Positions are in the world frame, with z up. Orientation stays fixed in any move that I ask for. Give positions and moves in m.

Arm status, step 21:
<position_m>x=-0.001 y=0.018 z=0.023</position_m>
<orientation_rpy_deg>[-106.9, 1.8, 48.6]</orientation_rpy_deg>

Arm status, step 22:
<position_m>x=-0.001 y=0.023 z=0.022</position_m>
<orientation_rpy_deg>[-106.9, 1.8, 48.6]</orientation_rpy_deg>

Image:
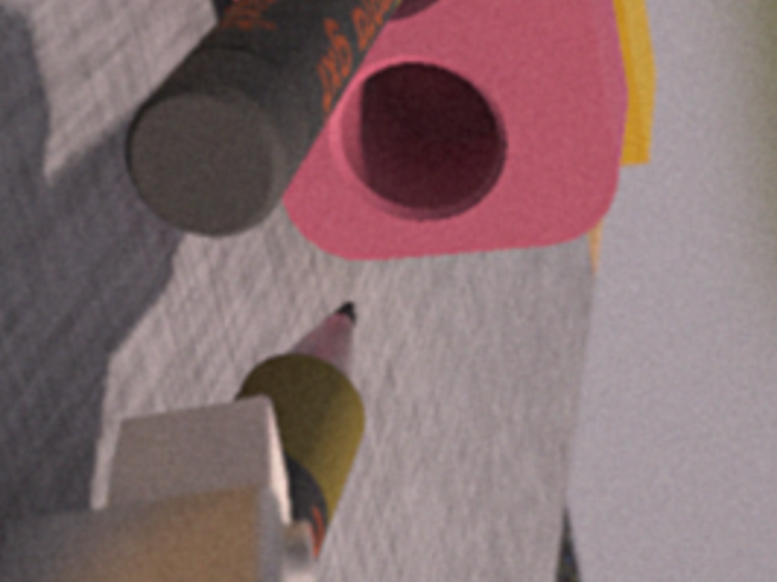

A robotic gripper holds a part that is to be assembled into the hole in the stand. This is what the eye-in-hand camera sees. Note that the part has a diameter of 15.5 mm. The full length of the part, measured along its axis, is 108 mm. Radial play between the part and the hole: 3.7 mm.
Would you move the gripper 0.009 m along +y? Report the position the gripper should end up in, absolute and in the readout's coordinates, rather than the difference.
x=-0.001 y=0.032 z=0.022

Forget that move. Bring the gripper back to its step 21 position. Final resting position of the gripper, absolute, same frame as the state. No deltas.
x=-0.001 y=0.018 z=0.023

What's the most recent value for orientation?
[-106.9, 1.8, 48.6]
